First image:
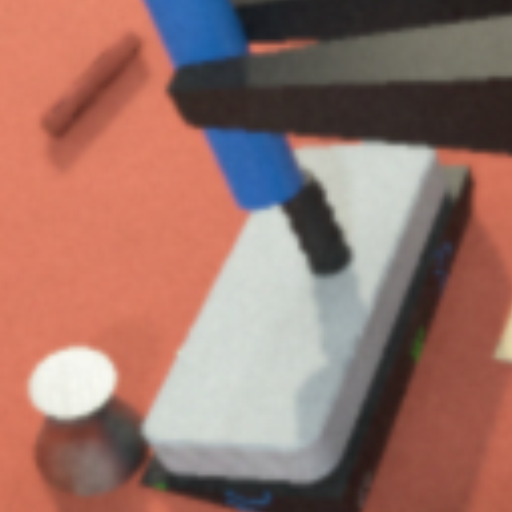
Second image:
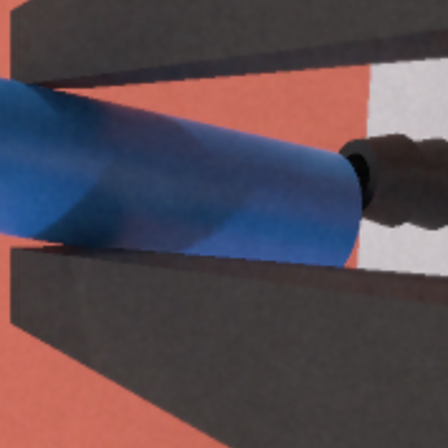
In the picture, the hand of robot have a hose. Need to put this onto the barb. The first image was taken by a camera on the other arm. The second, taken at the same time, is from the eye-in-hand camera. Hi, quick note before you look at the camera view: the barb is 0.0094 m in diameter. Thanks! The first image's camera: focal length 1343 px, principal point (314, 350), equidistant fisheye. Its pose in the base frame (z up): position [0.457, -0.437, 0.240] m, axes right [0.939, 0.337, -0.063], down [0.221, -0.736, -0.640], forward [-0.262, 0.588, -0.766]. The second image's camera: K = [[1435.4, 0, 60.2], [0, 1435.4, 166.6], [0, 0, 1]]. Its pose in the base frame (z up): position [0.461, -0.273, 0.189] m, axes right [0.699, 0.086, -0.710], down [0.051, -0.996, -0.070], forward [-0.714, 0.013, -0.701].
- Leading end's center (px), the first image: (270, 190)
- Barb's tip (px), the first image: (293, 180)
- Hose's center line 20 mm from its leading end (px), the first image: (229, 98)
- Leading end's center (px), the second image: (320, 219)
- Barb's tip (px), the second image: (354, 176)
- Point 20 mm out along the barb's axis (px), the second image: (180, 160)
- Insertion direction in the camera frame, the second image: [0.89, 0.08, 0.46]
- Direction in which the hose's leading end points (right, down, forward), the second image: [0.89, 0.18, 0.42]
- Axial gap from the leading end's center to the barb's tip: 1.7 mm
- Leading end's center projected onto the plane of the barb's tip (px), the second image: (334, 220)
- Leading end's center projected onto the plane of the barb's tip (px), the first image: (273, 196)
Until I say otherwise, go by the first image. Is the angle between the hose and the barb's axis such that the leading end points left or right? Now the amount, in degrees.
2° left
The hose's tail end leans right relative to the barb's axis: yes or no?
Yes
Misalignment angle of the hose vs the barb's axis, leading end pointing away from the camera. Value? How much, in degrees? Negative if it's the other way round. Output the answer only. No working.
-6
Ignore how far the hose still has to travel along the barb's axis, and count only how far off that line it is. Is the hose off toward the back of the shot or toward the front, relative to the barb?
Toward the front
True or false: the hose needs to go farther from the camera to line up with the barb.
True
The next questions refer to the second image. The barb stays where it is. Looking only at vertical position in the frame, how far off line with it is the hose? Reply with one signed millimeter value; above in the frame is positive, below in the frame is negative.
-4.5 mm
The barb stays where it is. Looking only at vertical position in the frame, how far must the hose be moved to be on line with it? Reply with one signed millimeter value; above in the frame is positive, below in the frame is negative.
+4.5 mm
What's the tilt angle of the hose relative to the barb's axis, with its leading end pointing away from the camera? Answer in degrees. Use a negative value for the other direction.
-2
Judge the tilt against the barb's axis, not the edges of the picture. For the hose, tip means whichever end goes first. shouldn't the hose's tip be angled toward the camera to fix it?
no
